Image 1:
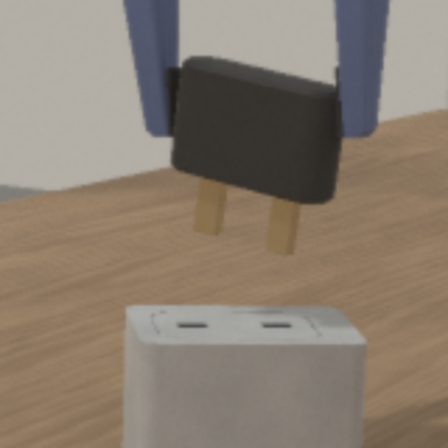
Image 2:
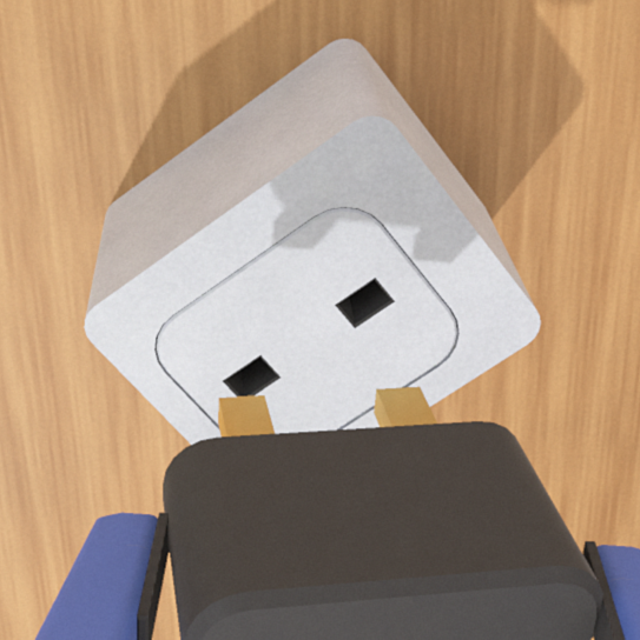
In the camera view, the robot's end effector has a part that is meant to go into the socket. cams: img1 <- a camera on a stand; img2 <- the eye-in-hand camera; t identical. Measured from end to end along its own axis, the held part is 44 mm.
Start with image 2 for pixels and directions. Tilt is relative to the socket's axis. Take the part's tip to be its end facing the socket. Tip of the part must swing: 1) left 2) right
2
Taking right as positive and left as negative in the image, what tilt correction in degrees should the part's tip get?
7°
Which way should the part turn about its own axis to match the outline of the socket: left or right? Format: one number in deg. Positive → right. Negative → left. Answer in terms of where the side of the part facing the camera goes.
-40
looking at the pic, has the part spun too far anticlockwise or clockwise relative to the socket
clockwise
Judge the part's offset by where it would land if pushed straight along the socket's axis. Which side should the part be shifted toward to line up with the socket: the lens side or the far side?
the far side
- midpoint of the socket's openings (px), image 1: (234,325)
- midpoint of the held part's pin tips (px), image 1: (243,242)
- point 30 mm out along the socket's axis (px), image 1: (238,210)
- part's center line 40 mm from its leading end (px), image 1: (263,90)
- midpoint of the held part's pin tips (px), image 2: (319,402)
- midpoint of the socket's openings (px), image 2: (307,341)
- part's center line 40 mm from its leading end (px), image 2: (391,612)
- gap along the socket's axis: 21.3 mm
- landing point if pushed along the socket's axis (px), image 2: (308,325)
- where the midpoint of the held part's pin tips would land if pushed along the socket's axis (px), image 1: (240,323)
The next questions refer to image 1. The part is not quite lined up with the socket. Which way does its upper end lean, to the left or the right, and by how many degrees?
To the right, 5°
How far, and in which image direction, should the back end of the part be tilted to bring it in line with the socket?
5° to the left
